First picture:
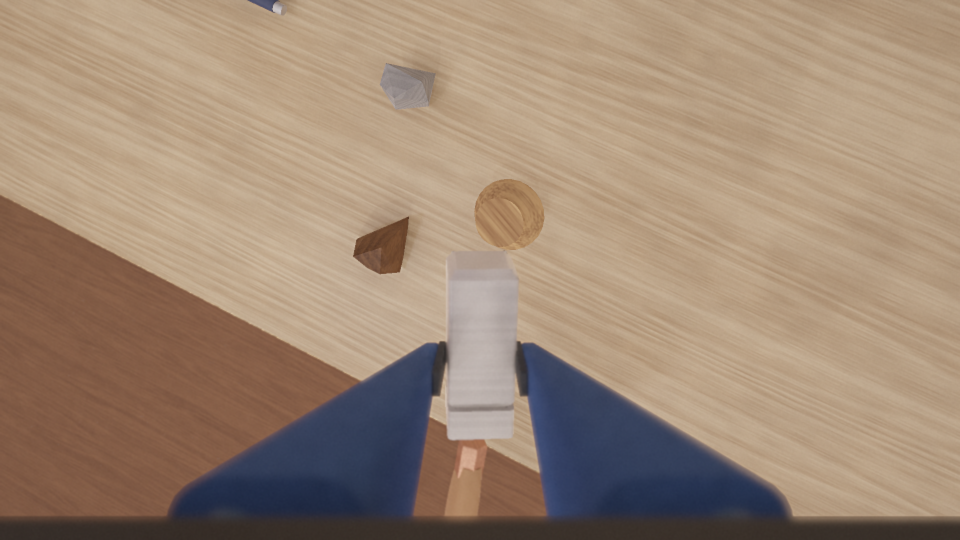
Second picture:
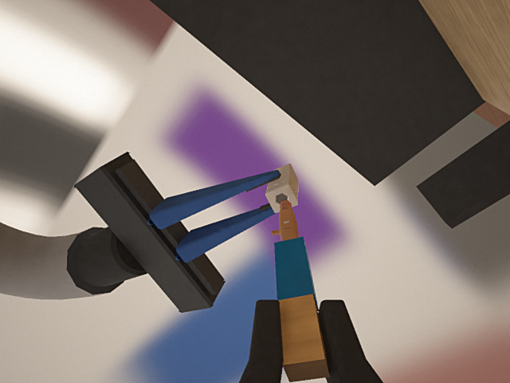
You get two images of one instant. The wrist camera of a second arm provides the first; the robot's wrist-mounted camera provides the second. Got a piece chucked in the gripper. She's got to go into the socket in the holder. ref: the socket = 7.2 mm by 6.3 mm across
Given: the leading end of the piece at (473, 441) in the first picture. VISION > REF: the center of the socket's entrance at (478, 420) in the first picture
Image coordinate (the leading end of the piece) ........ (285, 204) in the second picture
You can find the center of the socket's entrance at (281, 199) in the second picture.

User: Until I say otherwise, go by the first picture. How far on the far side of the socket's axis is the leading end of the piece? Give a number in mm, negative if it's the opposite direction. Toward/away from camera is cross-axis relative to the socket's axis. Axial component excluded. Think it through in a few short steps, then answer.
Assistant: The first picture: tip at (473, 441), socket at (478, 420)
The second picture: tip at (285, 204), socket at (281, 199)
Let g be the gap along the axis, d the offset away from the first picture's camera, and s the offset to the right in the first picture
s ≈ -0.9 mm
In the first picture it looks 4.4 mm out along the axis: 0.86 g - 0.51 d = 4.4
In the second picture it looks 2.3 mm across the axis (right is positive): 0.81 d - 0.59 s = 2.3
Solving: g = 6.4 mm, d = 2.2 mm
Answer: 2.2
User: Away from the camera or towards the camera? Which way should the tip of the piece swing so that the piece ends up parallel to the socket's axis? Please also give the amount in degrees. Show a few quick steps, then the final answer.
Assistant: Tip at (473, 441)
10 mm back along its center line: (466, 479)
If it were straight, that would be at (472, 481)
The difference has a component of 1.5 px away from the camera
At about 2.76 px/mm, that's 1.5 / 2.76 = 0.5 mm
Its tail end leans asin(0.5 / 10) = 3° that way, so its tip points towards the camera
Answer: 3° away
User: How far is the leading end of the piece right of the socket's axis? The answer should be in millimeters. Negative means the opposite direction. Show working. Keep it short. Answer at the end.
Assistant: Tip at (473, 441), socket at (478, 420)
Gap along the axis ≈ 6.4 mm
Pushed straight in, it lands at (473, 414)
Its miss has a component of 4.4 px left
Scale that way ≈ 4.79 px/mm
Offset = 4.4 / 4.79 = 0.9 mm
Answer: -0.9
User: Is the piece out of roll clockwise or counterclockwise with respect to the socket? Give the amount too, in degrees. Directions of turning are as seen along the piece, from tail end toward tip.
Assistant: 11° clockwise
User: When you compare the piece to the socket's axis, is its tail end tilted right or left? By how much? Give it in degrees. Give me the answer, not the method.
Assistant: 7° left
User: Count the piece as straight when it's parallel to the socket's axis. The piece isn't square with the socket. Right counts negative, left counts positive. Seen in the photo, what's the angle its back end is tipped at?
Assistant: 7°
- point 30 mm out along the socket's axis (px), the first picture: (476, 539)
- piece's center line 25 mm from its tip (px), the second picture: (289, 234)
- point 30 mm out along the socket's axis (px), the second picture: (278, 229)
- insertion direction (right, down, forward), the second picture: [0.13, -0.42, 0.90]
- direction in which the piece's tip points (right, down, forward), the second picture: [0.02, -0.50, 0.87]
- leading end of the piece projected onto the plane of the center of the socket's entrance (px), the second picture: (285, 199)
